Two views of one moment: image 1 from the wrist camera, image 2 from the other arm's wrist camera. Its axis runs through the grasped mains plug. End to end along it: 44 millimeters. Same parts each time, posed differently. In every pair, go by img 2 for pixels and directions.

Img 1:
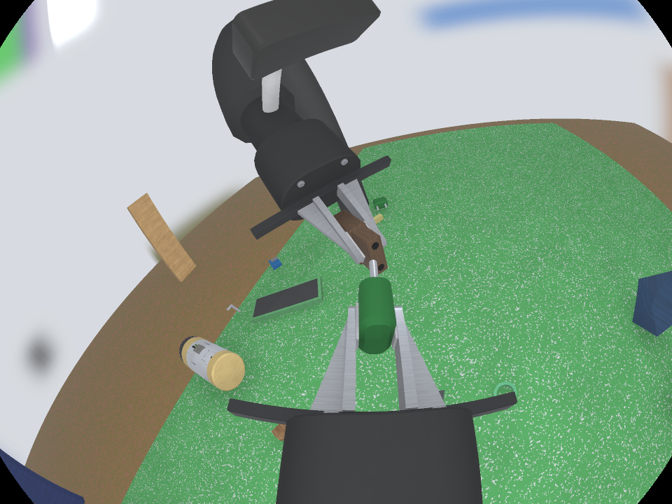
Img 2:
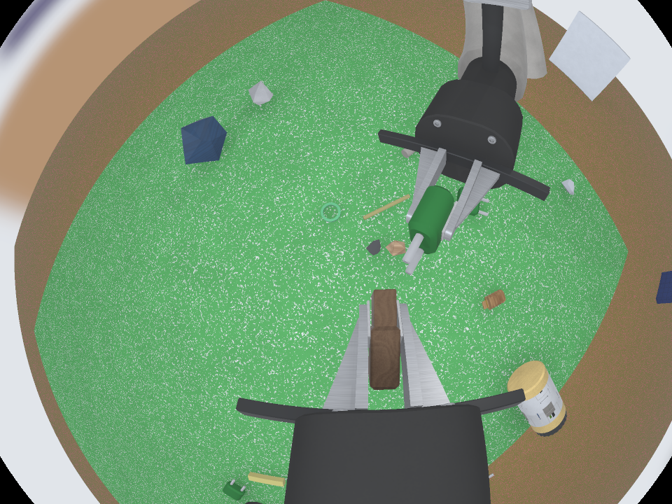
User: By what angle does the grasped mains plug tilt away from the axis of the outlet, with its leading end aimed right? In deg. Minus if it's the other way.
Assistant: -32

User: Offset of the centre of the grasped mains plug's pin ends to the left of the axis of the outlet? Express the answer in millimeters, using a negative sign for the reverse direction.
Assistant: -13.0
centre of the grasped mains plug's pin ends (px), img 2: (407,268)
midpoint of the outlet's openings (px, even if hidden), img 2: (382,292)
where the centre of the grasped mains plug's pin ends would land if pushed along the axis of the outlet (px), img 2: (408,291)
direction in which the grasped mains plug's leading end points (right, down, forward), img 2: [-0.53, 0.84, -0.14]

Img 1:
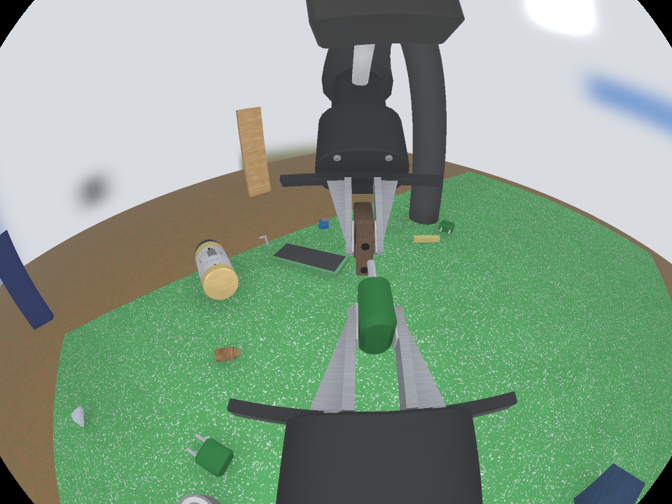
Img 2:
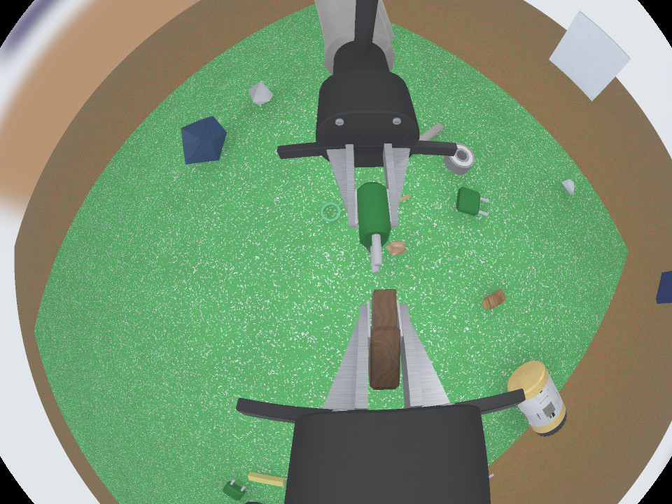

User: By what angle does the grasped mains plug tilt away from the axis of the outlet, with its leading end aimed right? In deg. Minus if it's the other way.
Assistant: +2

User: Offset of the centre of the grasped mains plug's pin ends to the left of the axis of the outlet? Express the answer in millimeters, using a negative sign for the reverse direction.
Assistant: +2.6
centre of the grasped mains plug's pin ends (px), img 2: (376,269)
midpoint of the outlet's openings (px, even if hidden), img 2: (382,292)
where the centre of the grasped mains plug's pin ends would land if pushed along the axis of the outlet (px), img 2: (377,292)
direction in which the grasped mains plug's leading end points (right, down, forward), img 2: [0.02, 0.96, -0.27]

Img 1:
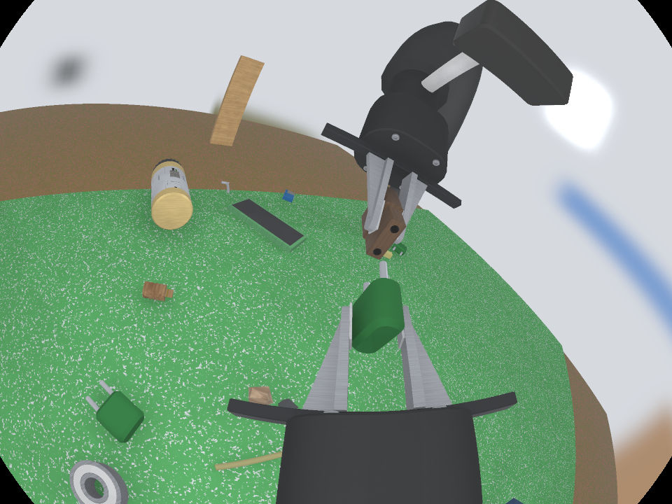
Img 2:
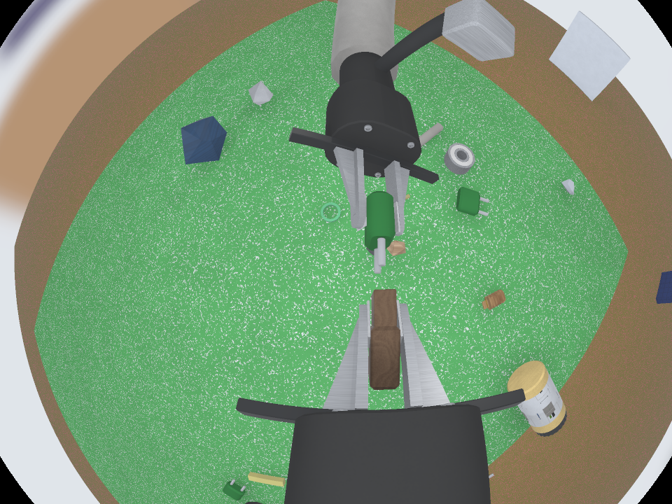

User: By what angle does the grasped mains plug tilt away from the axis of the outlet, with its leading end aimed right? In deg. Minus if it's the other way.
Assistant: -1

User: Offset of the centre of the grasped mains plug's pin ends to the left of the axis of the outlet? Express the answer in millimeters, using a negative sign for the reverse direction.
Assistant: +1.3

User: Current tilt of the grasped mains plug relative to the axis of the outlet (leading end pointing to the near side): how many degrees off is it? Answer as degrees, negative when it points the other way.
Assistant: +2
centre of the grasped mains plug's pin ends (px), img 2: (379,269)
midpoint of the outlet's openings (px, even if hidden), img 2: (382,292)
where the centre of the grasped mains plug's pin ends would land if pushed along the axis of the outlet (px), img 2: (380,295)
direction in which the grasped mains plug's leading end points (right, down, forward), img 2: [-0.04, 0.95, -0.30]
